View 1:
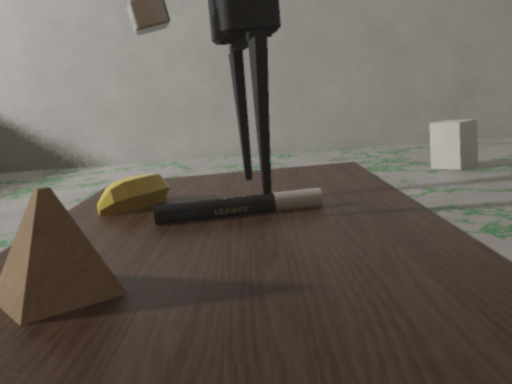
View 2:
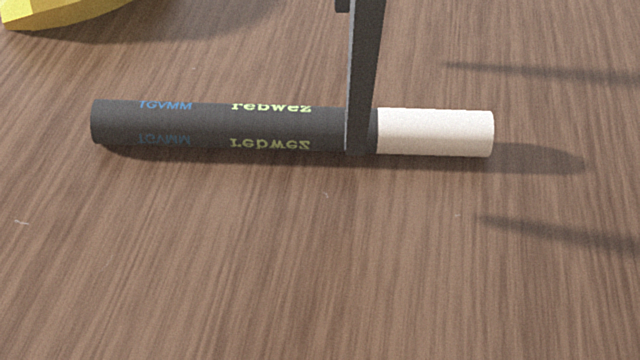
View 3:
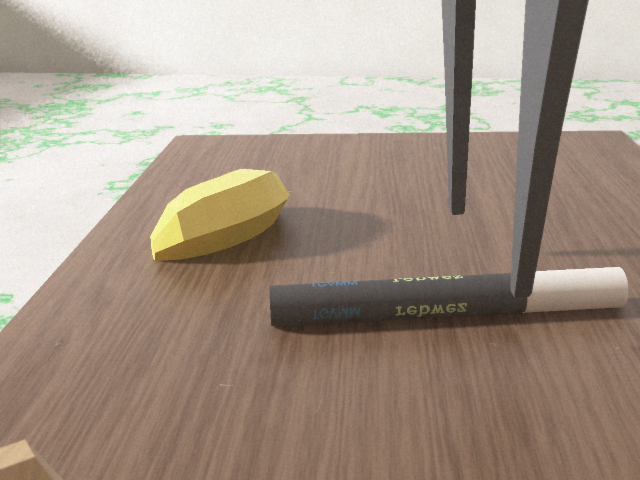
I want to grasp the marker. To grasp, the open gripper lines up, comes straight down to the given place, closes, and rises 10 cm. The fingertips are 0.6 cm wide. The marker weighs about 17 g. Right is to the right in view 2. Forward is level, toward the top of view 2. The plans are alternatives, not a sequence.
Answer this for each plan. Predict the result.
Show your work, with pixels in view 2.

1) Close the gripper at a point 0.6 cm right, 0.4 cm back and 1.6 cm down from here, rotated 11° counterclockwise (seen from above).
Open fingertips: (336, 53) and (392, 191)
Their height above the table: 0.5 cm
Way in: clear.
The fingers overlap it by 1.2 cm from their tips.
Width at the pads: 1.6 cm
Once gripped, the pads press on it head-on.
Weight: about 17 g
Center of mass: (293, 127), 2.9 cm horizontally from the middle of where it's gripped
The pads can hold that.
Answer: It's held firmly, and lifts cleanly.

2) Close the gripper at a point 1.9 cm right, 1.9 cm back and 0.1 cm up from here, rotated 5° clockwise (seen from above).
Open fingertips: (408, 187) and (402, 38)
Their height above the table: 2.1 cm
Way in: clear.
Between the pads: nothing. They close 0.5 cm short of it.
Answer: The fingers miss it, and close on air.

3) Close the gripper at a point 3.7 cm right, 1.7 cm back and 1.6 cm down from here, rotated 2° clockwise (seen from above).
Open fingertips: (462, 220) and (439, 71)
Their height above the table: 0.5 cm
Way in: clear.
The fingers overlap it by 1.2 cm from their tips.
Width at the pads: 1.5 cm
Once gripped, the pads press on it head-on.
Weight: about 17 g
Center of mass: (293, 127), 5.6 cm horizontally from the middle of where it's gripped
The pads can hold that.
Answer: It's held firmly, and lifts cleanly.

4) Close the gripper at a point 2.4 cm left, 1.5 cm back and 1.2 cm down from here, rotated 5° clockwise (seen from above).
Open fingertips: (267, 205) and (289, 58)
Their height above the table: 0.8 cm
Way in: clear.
The fingers overlap it by 0.8 cm from their tips.
Width at the pads: 1.5 cm
Once gripped, the pads press on it head-on.
Weight: about 17 g
Center of mass: (293, 127), 0.5 cm horizontally from the middle of where it's gripped
The pads can hold that.
Answer: It's held firmly, and lifts cleanly.

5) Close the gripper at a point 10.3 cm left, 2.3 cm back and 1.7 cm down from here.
Open fingertips: (77, 75) and (26, 229)
Their height above the table: 0.3 cm
Way in: clear.
Between the pads: nothing. They close 1.1 cm to the side of it.
Answer: The fingers miss it, and close on air.
